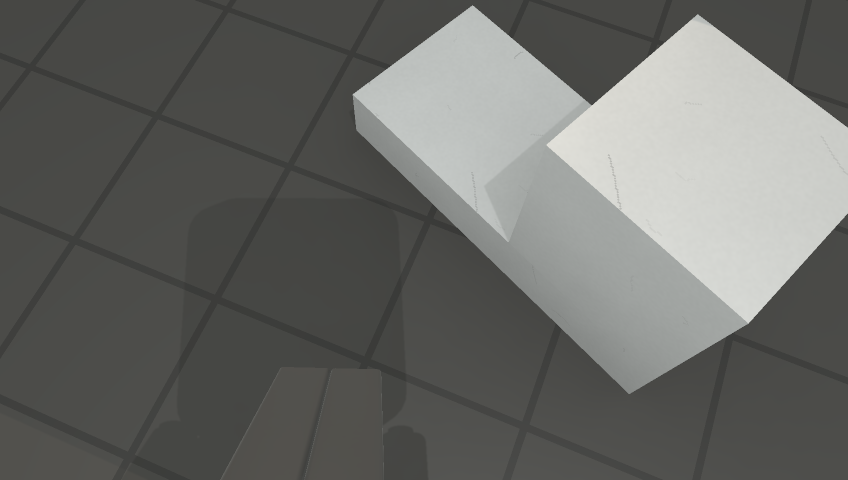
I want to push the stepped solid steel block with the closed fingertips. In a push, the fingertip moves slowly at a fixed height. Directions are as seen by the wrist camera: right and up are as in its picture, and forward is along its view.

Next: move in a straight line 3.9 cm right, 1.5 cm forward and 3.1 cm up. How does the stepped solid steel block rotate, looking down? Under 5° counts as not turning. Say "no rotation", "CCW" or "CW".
no rotation

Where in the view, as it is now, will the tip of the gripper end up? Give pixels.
(580, 210)
